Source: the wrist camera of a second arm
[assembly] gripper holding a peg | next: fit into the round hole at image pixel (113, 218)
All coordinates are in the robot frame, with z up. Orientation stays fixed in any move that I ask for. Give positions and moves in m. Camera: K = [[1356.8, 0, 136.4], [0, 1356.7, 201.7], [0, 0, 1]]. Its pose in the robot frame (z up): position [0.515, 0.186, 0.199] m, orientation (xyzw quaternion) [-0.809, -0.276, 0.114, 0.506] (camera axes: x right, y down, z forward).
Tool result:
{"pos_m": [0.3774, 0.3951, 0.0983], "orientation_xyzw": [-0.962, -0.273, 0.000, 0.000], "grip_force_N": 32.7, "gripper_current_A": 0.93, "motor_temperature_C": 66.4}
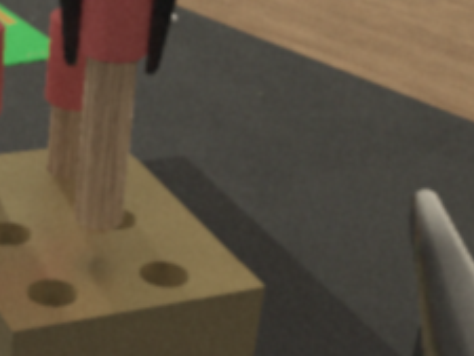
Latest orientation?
[-0.962, -0.273, 0.000, 0.000]

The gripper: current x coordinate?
0.3774 m

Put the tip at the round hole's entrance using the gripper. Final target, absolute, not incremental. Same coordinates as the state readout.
[0.3735, 0.4070, 0.0939]
